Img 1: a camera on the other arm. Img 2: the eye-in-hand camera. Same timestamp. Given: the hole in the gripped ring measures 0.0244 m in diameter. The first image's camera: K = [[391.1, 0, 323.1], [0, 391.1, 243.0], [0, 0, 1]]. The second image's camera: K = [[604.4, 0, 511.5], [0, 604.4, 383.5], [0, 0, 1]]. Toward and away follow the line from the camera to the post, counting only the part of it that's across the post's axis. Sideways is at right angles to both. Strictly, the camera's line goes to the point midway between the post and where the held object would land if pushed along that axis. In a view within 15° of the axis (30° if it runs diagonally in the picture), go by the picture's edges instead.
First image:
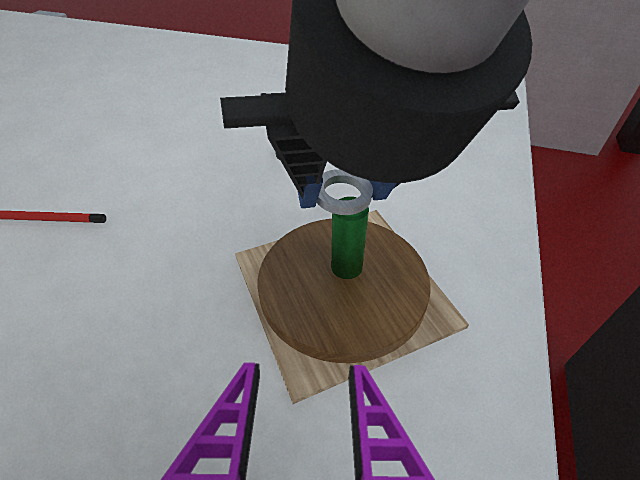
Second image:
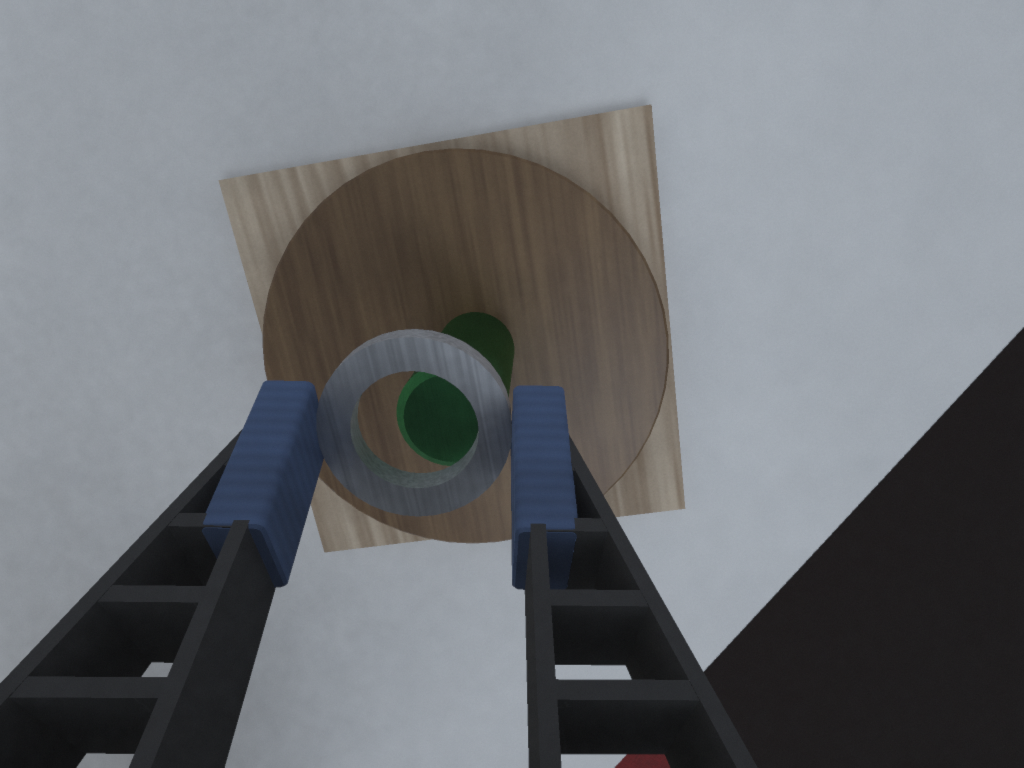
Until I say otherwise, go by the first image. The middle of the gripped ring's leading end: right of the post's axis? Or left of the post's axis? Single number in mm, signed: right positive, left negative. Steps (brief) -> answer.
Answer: Leading end at [342, 195], post at [350, 206]
Gap along the axis ≈ 8.0 mm
Pushed straight on, it lands at [341, 204]
Its miss has a component of 8.9 px left
Scale that way ≈ 1.54 px/mm
Offset = 8.9 / 1.54 = 5.8 mm
Answer: -5.8
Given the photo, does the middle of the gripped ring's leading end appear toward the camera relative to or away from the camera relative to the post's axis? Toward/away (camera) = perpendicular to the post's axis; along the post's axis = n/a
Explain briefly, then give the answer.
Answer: The first image: leading end at [342, 195], post at [350, 206]
The second image: leading end at [418, 418], post at [449, 419]
Let g be the gap along the axis, d the offset away from the first image's camera, and s the offset to the right in the first image
s ≈ -5.8 mm
In the first image it looks 6.7 mm out along the axis: 0.76 g + 0.65 d + 0.01 s = 6.7
In the second image it looks 2.1 mm out along the axis: 0.38 g - 0.93 d - 0.03 s = 2.1
Solving: g = 7.9 mm, d = 1.2 mm
Answer: Away
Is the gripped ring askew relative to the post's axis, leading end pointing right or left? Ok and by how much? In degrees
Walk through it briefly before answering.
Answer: Leading end at [342, 195]
10 mm back along its center line: [344, 182]
If it were straight, that would be at [342, 182]
The difference has a component of 1.1 px right
At about 1.62 px/mm, that's 1.1 / 1.62 = 0.7 mm
Its tail end leans asin(0.7 / 10) = 4° that way, so its leading end points left
Answer: Left, 4°
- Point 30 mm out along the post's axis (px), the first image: [353, 167]
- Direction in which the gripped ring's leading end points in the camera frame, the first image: [-0.06, 0.67, 0.74]
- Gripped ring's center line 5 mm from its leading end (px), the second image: [415, 429]
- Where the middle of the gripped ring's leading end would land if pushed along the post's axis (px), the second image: [425, 405]
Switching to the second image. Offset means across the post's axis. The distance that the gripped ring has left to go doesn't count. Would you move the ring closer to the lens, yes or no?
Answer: No
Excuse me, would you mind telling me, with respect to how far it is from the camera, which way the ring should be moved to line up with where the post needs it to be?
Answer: Farther from the camera
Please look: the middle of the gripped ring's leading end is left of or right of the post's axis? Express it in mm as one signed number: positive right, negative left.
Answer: -5.9
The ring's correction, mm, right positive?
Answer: 5.9 mm
